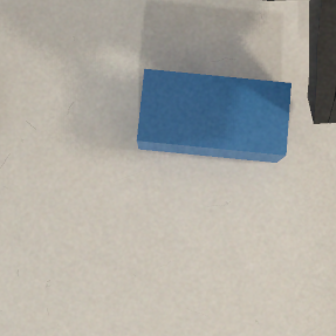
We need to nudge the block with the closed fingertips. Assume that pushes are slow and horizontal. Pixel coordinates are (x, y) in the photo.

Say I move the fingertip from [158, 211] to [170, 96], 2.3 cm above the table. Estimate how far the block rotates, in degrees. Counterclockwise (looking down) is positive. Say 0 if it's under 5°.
-49
